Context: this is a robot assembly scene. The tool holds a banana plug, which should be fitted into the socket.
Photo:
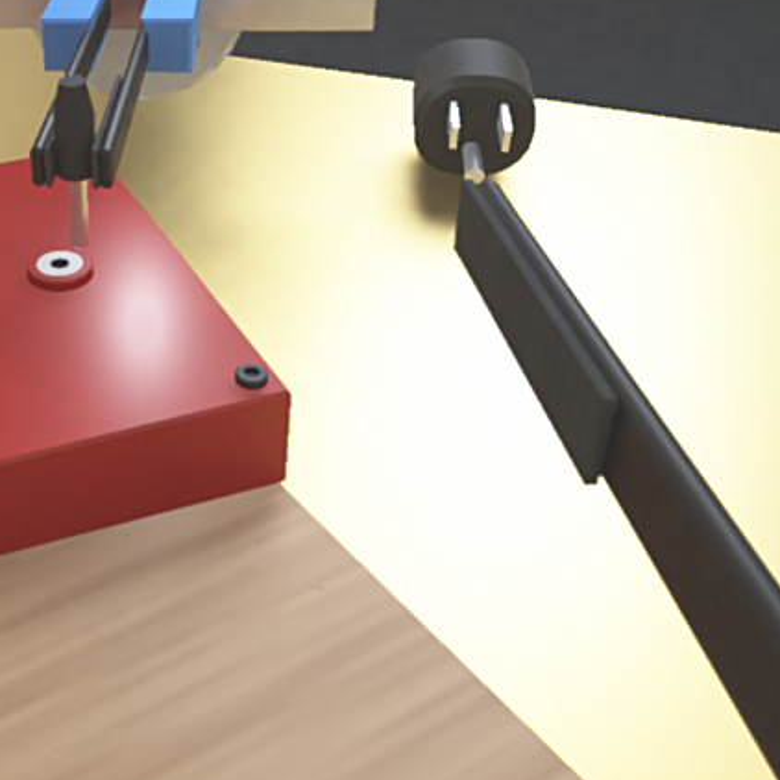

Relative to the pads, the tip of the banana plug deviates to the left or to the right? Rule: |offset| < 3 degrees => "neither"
neither
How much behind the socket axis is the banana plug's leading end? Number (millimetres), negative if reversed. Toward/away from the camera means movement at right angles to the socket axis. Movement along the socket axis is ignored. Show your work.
Tip at [80, 245], socket at [59, 263]
Gap along the axis ≈ 3.8 mm
Pushed straight in, it lands at [80, 260]
Its miss has a component of 2.2 px away from the viewer
Scale that way ≈ 2.43 px/mm
Offset = 2.2 / 2.43 = 0.9 mm
=> 0.9
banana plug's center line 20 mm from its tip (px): [76, 163]
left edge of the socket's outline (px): [49, 264]
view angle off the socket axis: 58 degrees
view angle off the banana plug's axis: 59 degrees
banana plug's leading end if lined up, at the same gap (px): [58, 248]
